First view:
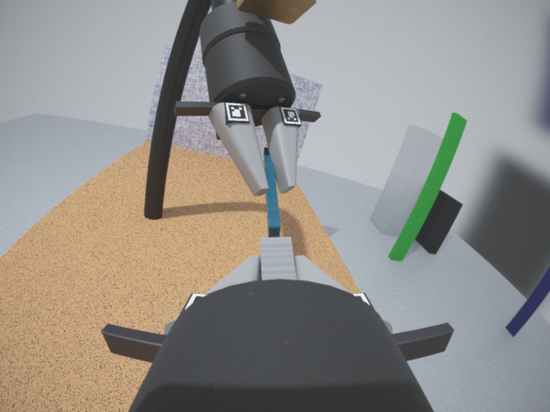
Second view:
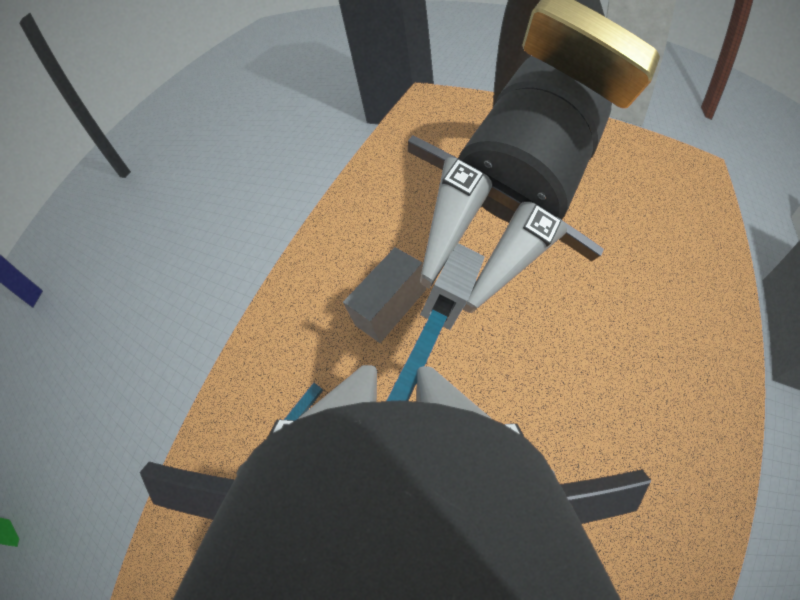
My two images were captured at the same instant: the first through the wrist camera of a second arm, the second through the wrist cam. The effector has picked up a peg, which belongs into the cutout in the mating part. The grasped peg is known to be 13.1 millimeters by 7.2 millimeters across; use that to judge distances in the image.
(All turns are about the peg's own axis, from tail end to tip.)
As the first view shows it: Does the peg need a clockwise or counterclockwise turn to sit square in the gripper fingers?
Clockwise

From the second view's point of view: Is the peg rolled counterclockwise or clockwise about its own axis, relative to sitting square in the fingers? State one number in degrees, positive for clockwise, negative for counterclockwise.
14.9

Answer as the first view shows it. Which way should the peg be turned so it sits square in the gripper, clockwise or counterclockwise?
Clockwise

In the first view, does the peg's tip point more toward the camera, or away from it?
Toward
